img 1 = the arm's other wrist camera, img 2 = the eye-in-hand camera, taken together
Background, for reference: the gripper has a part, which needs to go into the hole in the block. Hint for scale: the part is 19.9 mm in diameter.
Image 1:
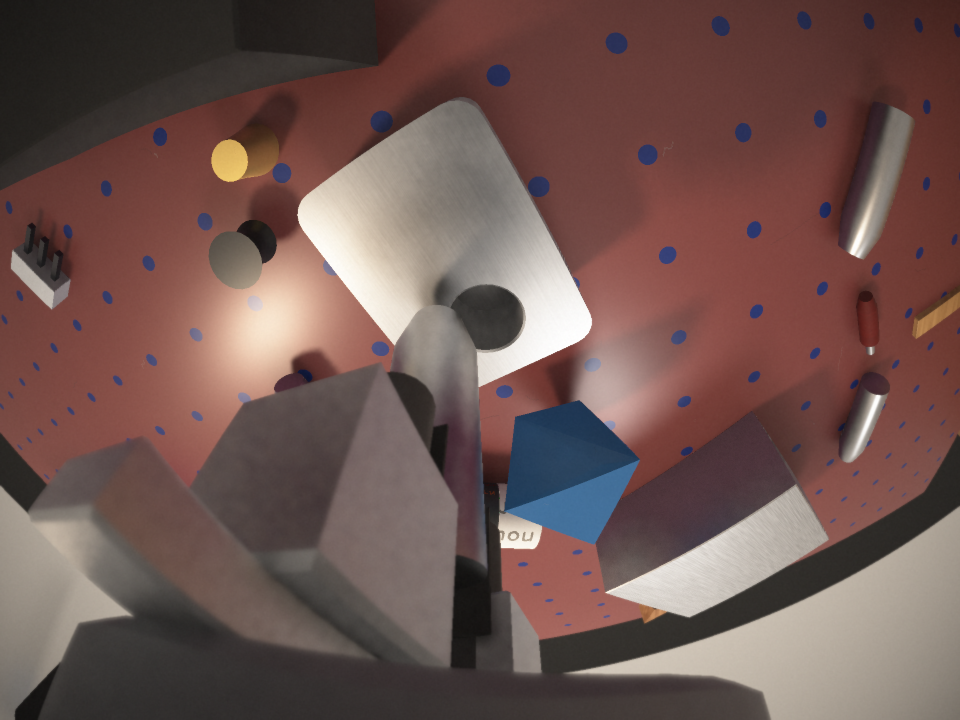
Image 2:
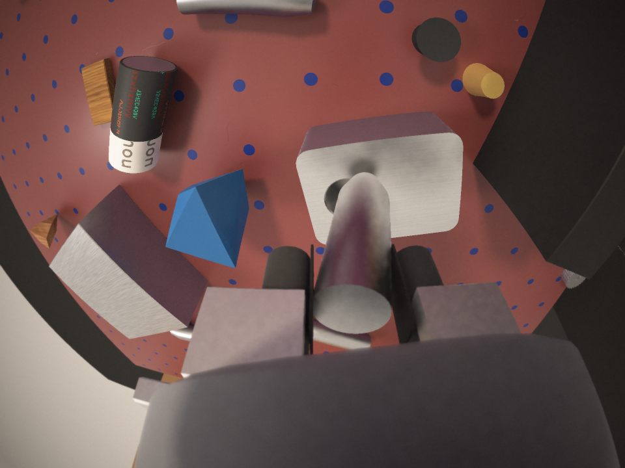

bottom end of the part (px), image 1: [437, 326]
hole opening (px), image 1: [486, 320]
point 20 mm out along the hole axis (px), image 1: [487, 363]
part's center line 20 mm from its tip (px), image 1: [433, 381]
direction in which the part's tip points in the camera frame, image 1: [-0.05, -0.66, 0.75]
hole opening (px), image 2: [347, 199]
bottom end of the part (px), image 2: [364, 186]
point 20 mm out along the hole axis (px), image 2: [347, 225]
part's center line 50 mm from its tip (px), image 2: [355, 271]
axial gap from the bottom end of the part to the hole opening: 8 mm
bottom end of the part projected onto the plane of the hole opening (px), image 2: [363, 178]
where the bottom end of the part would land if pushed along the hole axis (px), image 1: [439, 311]
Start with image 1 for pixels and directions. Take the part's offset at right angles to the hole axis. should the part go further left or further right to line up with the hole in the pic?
further right
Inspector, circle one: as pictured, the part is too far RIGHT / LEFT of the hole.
Left
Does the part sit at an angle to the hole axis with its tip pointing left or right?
left
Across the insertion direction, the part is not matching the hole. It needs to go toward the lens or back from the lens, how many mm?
Back from the lens, 2 mm.
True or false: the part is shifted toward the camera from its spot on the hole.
True
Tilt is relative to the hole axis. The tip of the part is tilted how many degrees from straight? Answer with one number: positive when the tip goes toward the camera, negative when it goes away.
+6°
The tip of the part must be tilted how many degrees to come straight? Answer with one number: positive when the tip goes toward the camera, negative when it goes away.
-6°
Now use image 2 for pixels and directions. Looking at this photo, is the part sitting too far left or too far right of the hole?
It's sitting too far right.
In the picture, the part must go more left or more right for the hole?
More left
